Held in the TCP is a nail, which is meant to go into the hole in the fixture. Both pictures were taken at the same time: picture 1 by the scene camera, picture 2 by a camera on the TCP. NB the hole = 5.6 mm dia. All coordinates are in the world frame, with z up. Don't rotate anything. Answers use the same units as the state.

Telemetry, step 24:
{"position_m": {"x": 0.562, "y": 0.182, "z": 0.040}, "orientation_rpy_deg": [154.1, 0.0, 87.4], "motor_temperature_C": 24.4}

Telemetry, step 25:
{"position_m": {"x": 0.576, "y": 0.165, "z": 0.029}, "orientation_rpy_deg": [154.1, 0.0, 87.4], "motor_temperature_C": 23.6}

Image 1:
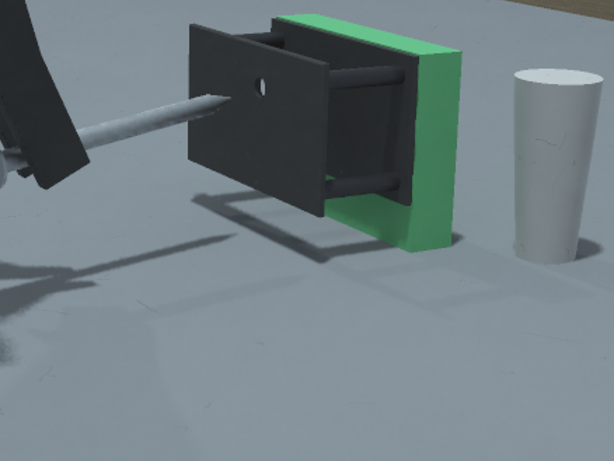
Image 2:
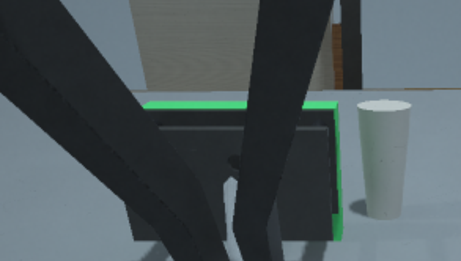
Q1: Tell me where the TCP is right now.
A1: {"x": 0.576, "y": 0.165, "z": 0.029}
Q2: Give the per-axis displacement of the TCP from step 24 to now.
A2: {"x": 0.014, "y": -0.017, "z": -0.011}
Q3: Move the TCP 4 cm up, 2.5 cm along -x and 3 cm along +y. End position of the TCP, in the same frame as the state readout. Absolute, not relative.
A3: {"x": 0.551, "y": 0.195, "z": 0.069}
